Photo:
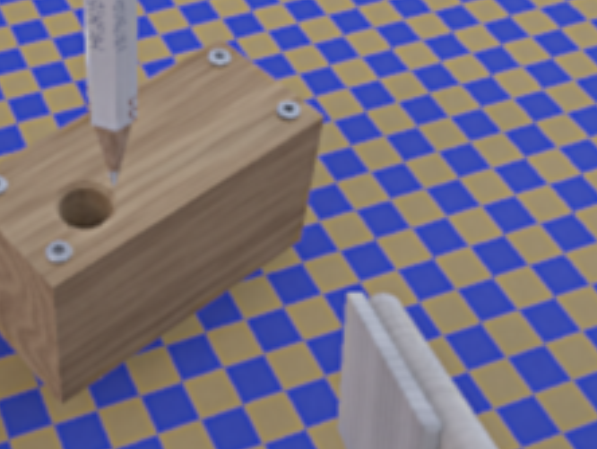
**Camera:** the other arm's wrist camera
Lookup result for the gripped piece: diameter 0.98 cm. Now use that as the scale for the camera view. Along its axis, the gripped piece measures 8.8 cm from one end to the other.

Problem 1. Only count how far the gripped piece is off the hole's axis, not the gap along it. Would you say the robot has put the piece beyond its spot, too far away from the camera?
Yes
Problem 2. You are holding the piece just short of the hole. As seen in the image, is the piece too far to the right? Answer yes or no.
Yes
